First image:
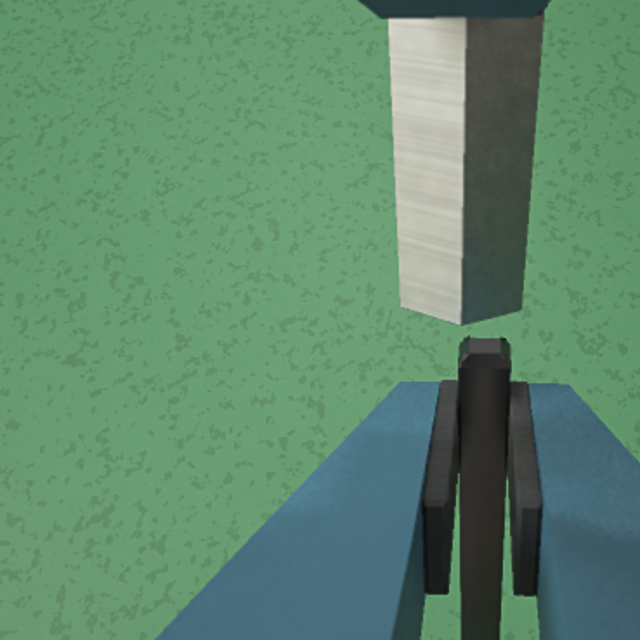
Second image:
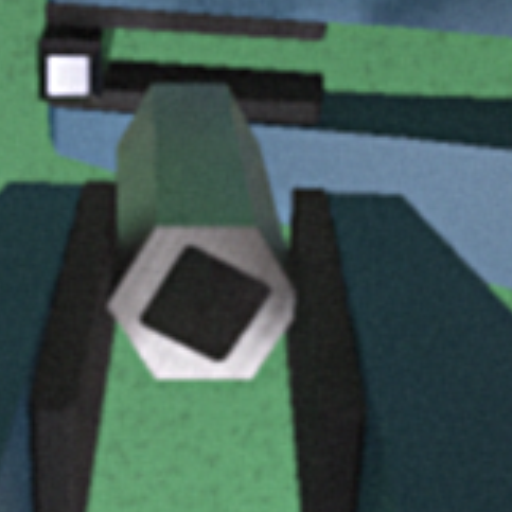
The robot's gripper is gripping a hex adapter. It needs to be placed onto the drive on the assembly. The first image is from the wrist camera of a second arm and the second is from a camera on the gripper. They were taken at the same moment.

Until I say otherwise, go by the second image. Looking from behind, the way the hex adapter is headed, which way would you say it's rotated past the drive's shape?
Clockwise.
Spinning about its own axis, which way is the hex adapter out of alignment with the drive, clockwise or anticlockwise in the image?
It's out clockwise.
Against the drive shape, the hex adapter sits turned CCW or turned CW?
CW
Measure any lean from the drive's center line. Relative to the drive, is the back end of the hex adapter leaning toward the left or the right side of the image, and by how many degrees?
Toward the right side, 2 degrees
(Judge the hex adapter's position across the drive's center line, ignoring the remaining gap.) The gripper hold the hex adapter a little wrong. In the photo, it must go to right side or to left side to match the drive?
Left side
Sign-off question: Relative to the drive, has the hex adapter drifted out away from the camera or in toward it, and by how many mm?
Out away from the camera, 1 mm
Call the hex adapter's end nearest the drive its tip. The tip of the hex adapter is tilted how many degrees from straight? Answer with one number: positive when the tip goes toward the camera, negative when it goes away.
-2°
